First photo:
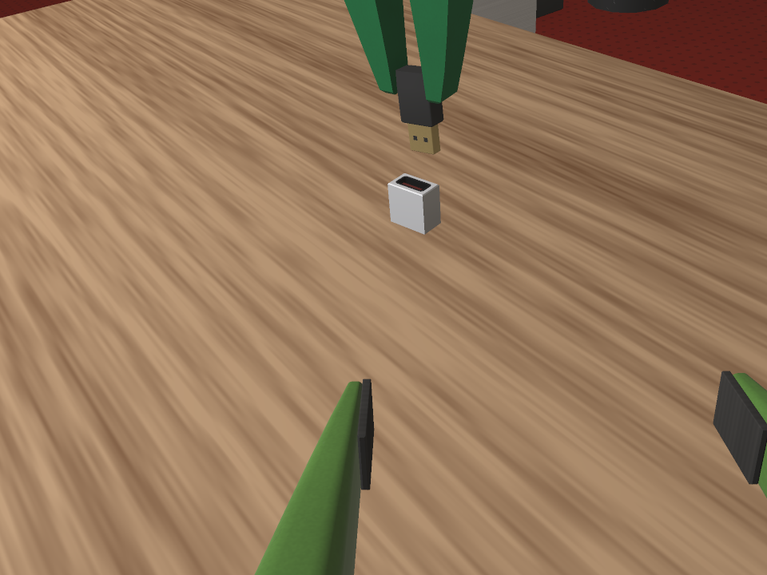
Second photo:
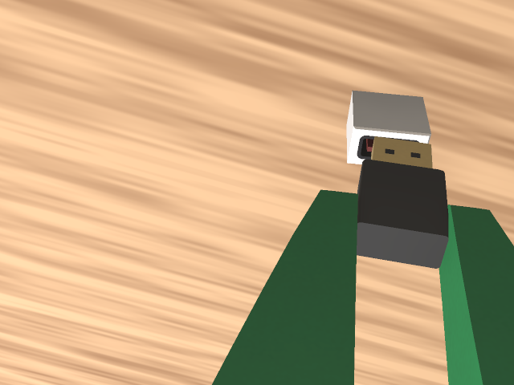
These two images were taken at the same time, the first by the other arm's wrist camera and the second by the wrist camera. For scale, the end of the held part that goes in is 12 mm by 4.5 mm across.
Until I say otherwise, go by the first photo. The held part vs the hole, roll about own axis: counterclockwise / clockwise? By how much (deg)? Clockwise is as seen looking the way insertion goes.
counterclockwise, 1°
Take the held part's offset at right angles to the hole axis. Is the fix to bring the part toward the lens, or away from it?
Toward the lens, 6 mm.
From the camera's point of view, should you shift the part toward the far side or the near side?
The near side
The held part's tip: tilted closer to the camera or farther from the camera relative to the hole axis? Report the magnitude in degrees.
closer, 5°
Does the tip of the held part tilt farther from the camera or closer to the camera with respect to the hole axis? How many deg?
closer, 5°
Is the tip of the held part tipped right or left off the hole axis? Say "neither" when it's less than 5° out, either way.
neither
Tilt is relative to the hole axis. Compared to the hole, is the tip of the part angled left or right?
Right.
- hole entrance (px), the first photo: (413,183)
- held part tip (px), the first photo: (425,150)
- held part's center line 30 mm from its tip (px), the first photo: (417,76)
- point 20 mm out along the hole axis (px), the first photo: (410,138)
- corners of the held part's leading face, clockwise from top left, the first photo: (410,150), (417,146), (440,150), (433,154)
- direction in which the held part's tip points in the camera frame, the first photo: [0.13, 0.85, 0.52]
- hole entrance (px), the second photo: (388,149)
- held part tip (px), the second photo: (401,148)
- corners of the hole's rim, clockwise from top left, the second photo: (363,138), (417,143), (412,161), (360,155)
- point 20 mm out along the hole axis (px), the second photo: (394,202)
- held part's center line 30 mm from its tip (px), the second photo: (398,236)
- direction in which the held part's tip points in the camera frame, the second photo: [0.21, -0.57, 0.79]
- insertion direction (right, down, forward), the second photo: [0.11, -0.62, 0.78]
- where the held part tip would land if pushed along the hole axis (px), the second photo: (397,121)
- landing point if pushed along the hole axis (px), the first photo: (426,175)
